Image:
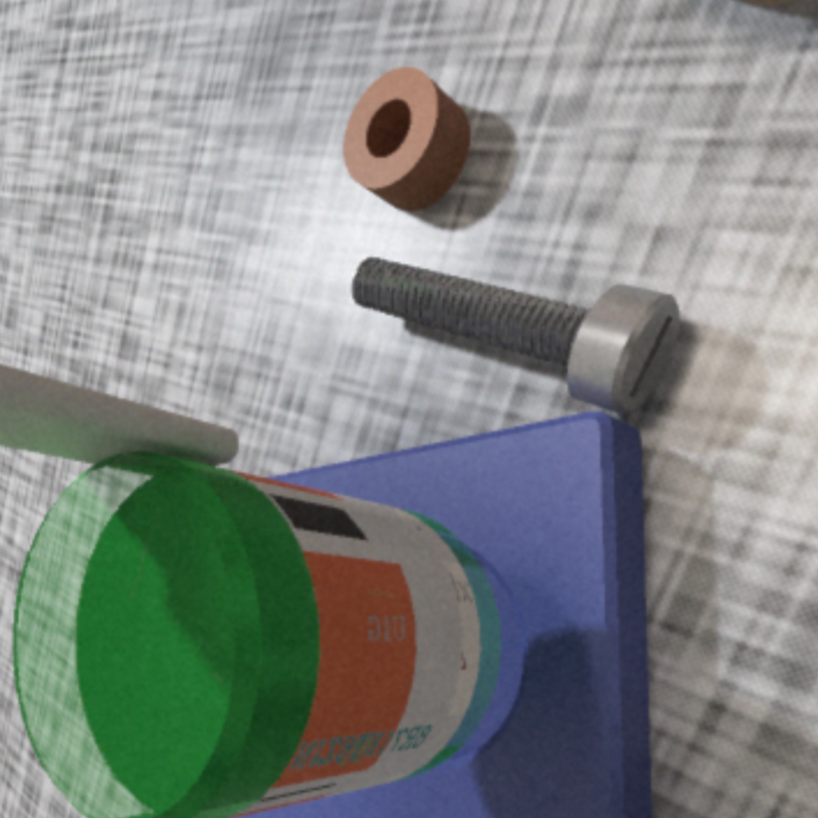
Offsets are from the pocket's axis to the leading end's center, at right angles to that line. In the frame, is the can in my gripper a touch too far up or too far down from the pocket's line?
up
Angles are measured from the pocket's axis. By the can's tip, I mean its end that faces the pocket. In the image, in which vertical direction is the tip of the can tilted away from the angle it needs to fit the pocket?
Down
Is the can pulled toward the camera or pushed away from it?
pulled
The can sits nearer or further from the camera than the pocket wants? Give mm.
Nearer, 14.1 mm.
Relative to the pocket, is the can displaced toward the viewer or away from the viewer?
Toward the viewer
